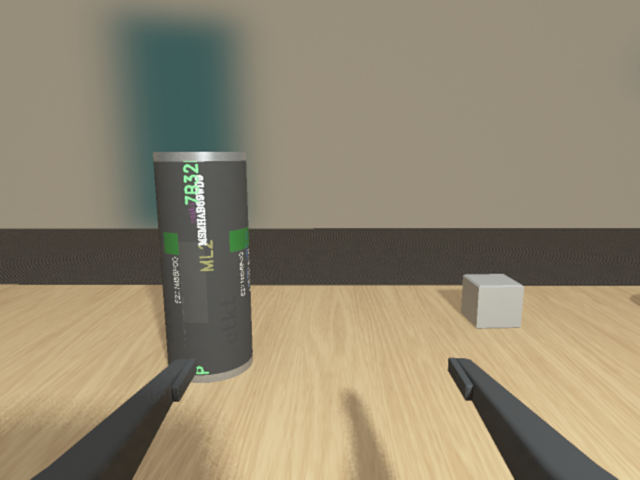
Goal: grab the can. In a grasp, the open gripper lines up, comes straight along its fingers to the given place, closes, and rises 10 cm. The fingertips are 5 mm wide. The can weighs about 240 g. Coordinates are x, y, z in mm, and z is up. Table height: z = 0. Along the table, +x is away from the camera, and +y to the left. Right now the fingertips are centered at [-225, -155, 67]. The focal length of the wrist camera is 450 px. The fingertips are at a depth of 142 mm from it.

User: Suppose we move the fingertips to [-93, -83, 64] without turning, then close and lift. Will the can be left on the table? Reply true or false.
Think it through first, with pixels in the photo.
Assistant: Open fingertips: [137, 270] and [267, 269]
Their height above the table: 64 mm
Way in: clear.
The fingers overlap it by 19 mm from their tips.
Width at the pads: 49 mm
Once gripped, the pads press on it about 15° from head-on.
Weight: about 240 g
Center of mass: [206, 262]
The pads can hold that.
Answer: false

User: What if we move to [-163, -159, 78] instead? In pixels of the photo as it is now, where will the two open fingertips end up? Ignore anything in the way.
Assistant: [242, 277] and [419, 277]

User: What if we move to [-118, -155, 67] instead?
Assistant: [249, 275] and [393, 275]
